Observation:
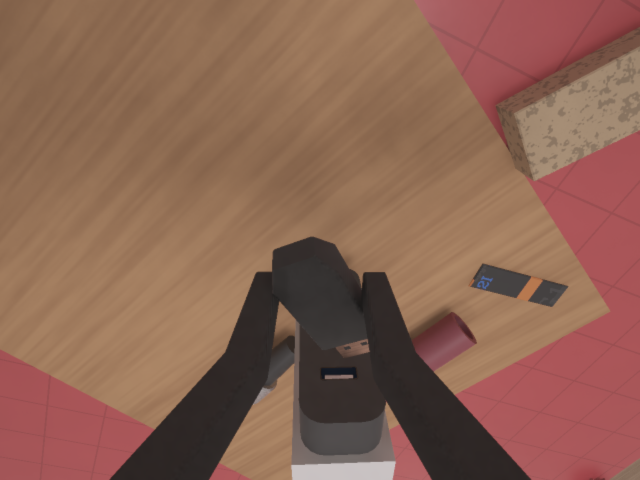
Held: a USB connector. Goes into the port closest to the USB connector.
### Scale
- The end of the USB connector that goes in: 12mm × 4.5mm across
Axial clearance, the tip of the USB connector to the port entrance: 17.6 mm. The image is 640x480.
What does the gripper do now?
Swing the USB connector's back end 21 deg right and 18 deg farther from the camera, pivoting on its tip. Roll it 2 deg counterclockwise, as seen from its back end. Move the USB connector 6.7 mm left and 4.4 mm farther from the camera. Then slide it straight in.
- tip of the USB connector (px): [360, 347]
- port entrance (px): [338, 373]
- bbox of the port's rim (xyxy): [320, 367, 357, 379]
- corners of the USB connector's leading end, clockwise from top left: [342, 345], [378, 336], [380, 349], [343, 358]
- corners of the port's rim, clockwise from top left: [320, 368], [355, 367], [357, 378], [321, 379]
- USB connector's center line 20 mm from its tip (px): [337, 314]
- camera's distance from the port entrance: 13.7 cm
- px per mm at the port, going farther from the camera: 2.3
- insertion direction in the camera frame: [0.00, 0.87, 0.50]
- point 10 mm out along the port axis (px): [339, 352]
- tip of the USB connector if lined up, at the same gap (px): [340, 335]
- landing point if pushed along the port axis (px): [358, 385]
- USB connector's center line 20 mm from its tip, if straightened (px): [364, 296]
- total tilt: 28 deg
